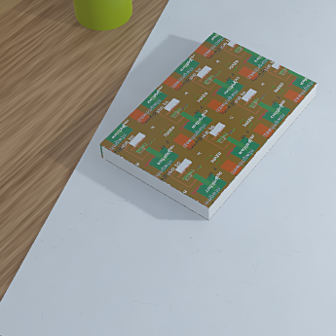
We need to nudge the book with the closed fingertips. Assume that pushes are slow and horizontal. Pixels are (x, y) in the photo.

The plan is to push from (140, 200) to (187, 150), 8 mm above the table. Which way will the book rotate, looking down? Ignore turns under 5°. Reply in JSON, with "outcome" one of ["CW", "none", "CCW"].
{"outcome": "none"}
